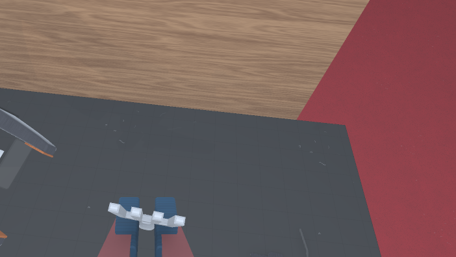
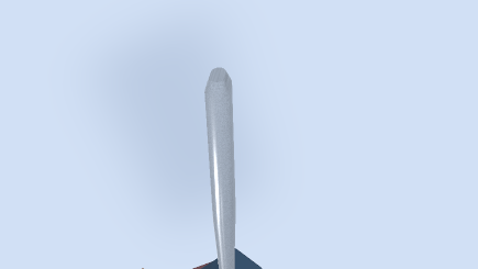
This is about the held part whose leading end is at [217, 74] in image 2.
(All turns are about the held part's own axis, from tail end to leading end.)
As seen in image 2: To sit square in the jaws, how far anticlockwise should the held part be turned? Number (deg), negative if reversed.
-10
